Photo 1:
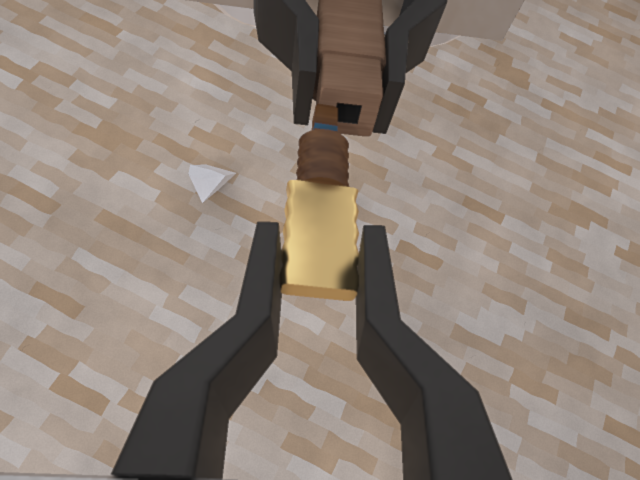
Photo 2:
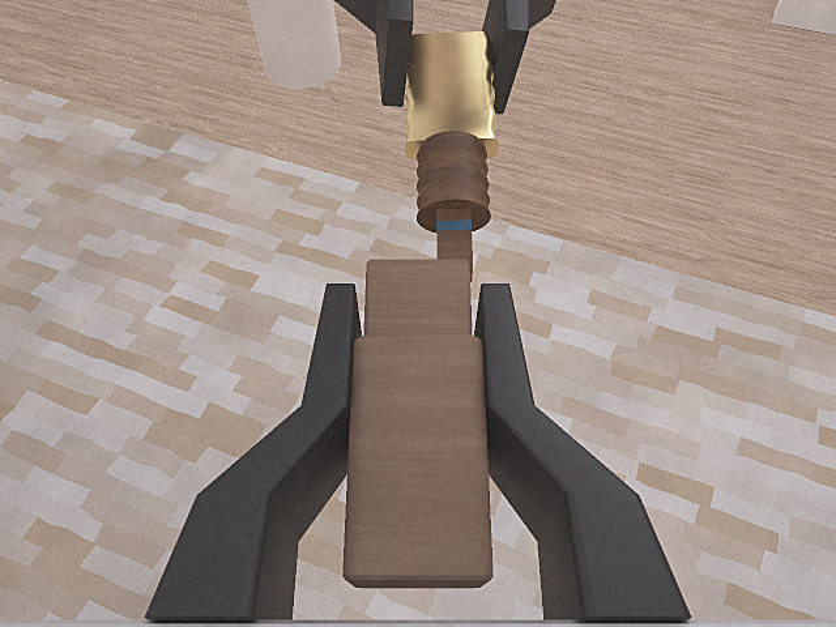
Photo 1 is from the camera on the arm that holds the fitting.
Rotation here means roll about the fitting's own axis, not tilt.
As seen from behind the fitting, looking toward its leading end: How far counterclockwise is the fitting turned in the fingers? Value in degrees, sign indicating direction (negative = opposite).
-9
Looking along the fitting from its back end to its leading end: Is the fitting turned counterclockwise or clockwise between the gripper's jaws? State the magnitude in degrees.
9° clockwise
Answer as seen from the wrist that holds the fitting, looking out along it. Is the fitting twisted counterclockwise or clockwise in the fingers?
Clockwise
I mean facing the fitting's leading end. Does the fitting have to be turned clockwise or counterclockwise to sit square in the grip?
Clockwise
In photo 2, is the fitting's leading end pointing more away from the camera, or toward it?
Toward
